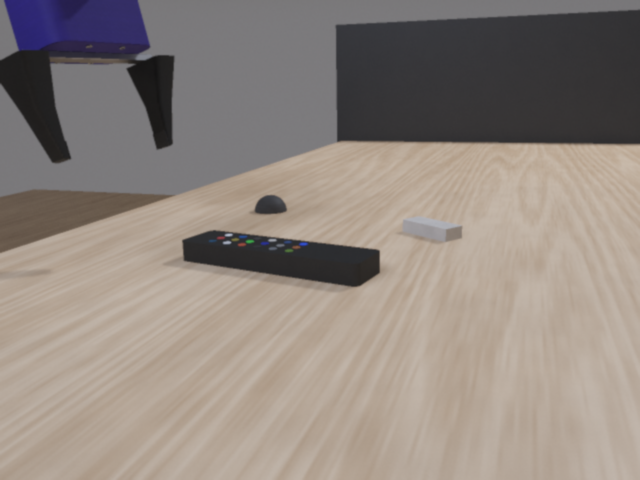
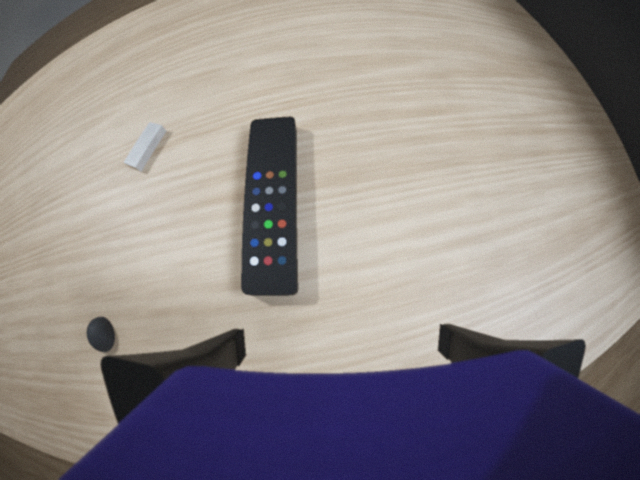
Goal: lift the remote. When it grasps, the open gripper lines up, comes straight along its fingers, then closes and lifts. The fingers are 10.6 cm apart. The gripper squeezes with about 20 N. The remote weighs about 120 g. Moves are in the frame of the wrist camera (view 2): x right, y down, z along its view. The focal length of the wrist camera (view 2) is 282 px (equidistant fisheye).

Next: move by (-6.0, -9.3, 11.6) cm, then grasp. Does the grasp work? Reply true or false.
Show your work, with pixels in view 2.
Open fingertips: (216, 200) and (326, 196)
Their height above the table: 1.0 cm
Way in: clear.
The fingers overlap it by 1.1 cm from their tips.
Width at the pads: 4.6 cm
Once gripped, the pads press on it head-on.
Weight: about 120 g
Center of mass: (270, 198)
The pads can hold that.
Answer: true

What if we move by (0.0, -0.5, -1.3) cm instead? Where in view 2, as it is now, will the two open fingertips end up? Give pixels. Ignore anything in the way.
(238, 341) and (449, 336)

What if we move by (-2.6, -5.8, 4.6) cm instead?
(224, 235) and (378, 233)

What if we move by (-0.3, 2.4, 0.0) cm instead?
(243, 379) and (429, 375)

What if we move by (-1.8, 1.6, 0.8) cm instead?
(222, 360) and (403, 361)

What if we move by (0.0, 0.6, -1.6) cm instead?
(238, 363) and (449, 356)

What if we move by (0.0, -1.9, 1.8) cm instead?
(251, 300) and (428, 297)

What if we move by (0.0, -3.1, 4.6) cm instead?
(260, 274) and (415, 272)

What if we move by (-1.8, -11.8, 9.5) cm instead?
(253, 168) and (374, 166)
